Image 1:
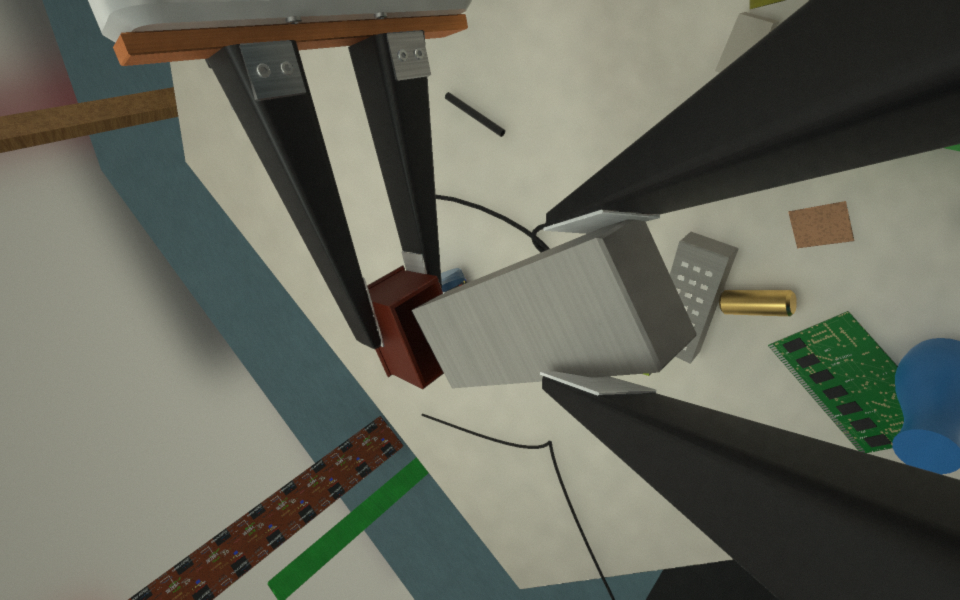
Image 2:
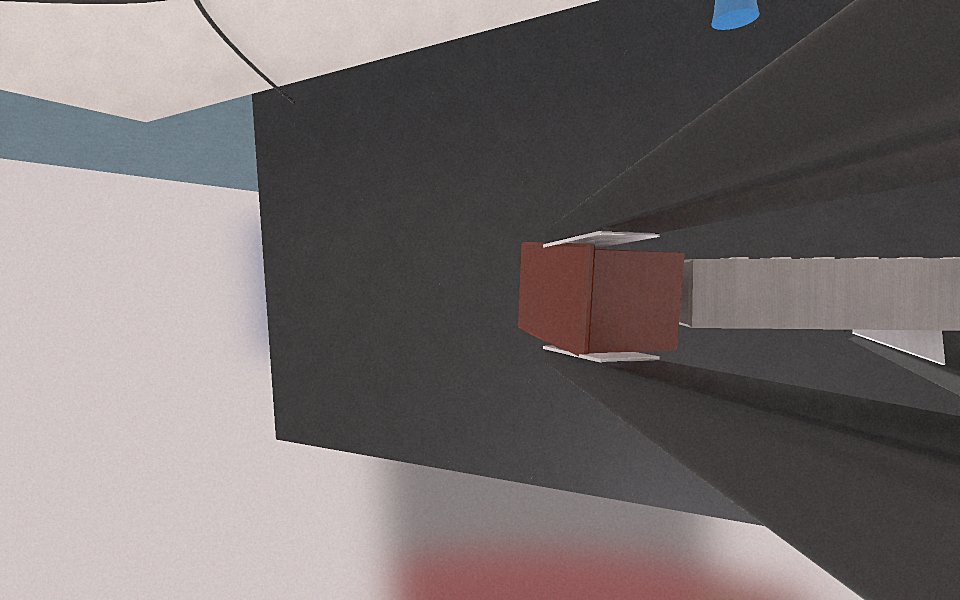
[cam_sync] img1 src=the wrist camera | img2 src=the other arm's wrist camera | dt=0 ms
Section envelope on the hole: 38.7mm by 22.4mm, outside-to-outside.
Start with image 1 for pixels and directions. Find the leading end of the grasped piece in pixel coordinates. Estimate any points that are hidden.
[449, 338]
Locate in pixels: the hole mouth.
[430, 333]
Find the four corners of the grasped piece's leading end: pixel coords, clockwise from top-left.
[413, 311], [446, 293], [482, 364], [451, 385]
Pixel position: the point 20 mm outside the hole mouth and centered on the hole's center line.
[459, 343]
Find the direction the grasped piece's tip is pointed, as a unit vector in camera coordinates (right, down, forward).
[-0.55, 0.19, 0.81]
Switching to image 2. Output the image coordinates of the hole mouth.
[635, 293]
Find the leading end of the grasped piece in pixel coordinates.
[670, 291]
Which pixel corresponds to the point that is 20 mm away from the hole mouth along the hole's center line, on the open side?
[689, 293]
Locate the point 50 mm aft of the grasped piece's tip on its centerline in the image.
[834, 292]
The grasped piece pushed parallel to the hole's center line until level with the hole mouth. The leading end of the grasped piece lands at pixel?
[635, 291]
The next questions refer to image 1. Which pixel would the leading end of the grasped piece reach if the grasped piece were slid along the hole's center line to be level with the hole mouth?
[431, 332]
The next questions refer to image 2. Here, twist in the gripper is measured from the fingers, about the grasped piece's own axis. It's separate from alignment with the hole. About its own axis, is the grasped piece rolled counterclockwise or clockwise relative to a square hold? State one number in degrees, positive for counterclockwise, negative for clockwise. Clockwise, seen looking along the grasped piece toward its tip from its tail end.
+26
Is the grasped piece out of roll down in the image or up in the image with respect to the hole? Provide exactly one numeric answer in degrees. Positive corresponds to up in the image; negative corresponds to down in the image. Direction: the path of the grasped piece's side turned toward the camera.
+5
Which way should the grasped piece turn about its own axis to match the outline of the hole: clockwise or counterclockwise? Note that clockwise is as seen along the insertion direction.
Counterclockwise
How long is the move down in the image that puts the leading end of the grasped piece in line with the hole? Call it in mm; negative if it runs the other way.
+1
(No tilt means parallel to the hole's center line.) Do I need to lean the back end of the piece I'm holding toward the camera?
No.
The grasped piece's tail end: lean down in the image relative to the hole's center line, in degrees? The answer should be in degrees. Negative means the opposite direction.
0
